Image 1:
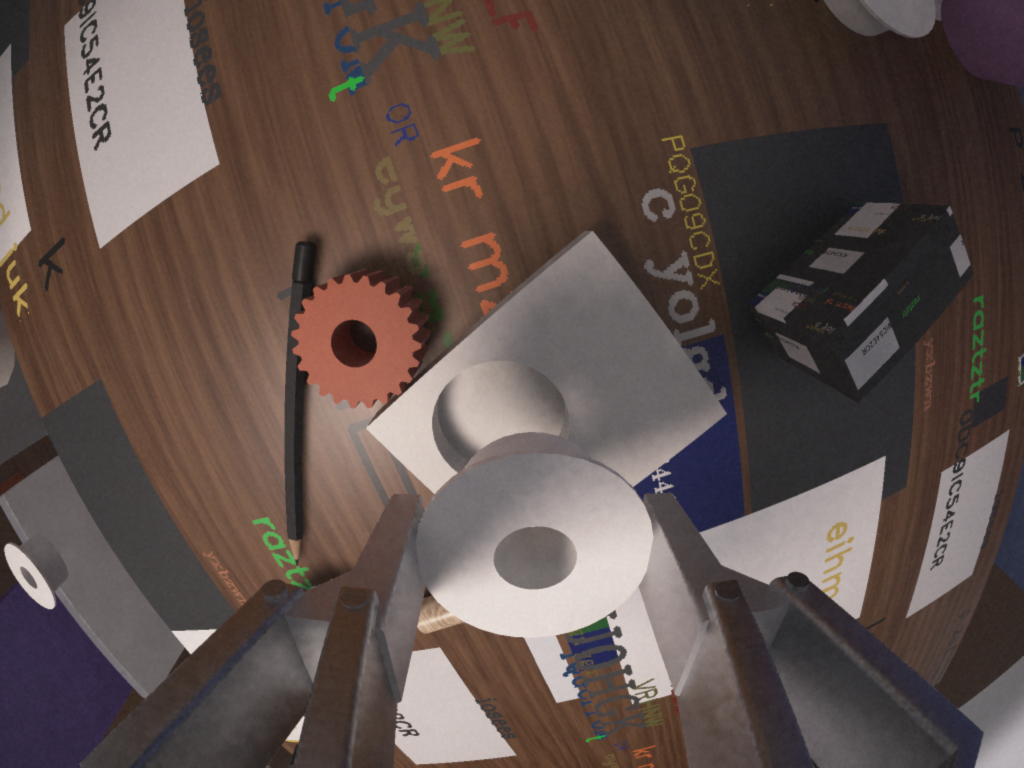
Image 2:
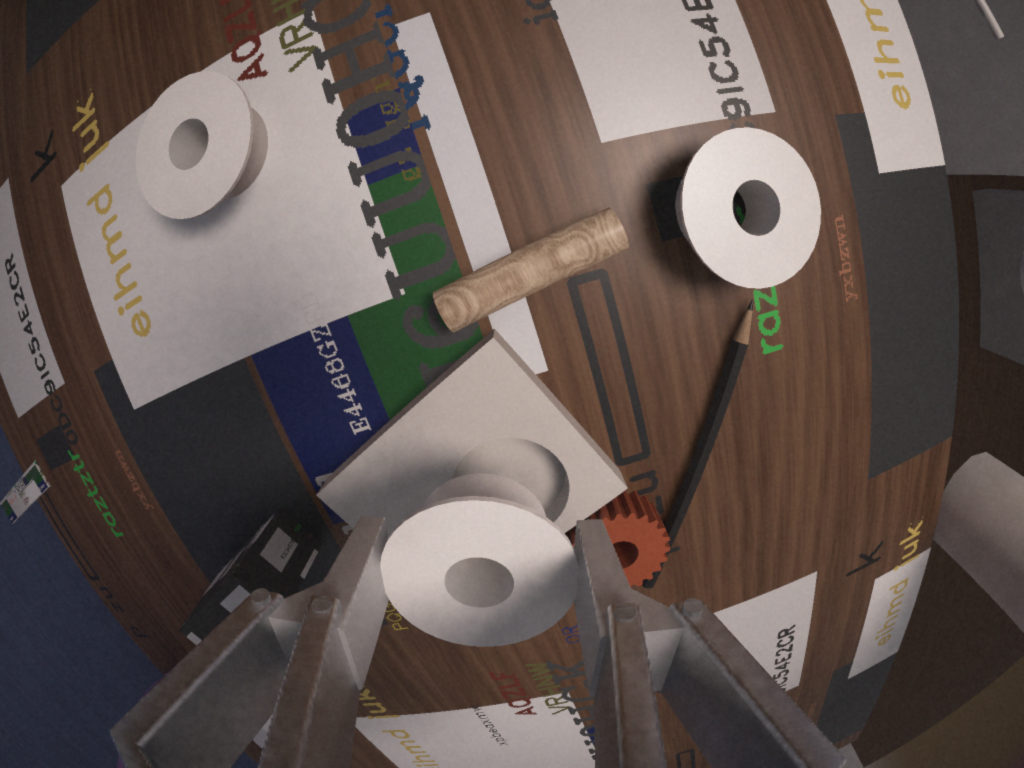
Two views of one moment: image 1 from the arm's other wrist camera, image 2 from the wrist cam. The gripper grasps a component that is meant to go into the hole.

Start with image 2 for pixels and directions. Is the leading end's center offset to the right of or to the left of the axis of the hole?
Left

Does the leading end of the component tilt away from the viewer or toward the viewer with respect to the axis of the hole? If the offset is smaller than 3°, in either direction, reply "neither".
neither

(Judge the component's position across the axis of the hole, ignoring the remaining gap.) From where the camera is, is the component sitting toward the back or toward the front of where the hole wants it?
front

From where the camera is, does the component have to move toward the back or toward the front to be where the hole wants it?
back
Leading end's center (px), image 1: [530, 499]
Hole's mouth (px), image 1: [500, 427]
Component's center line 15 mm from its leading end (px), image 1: [533, 532]
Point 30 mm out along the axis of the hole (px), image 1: [499, 472]
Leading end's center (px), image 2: [483, 528]
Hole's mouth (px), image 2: [510, 491]
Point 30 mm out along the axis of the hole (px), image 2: [510, 539]
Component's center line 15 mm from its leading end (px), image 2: [480, 559]
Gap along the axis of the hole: 32.8 mm
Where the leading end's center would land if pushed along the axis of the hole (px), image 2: [487, 476]
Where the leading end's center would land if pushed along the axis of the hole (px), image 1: [526, 445]
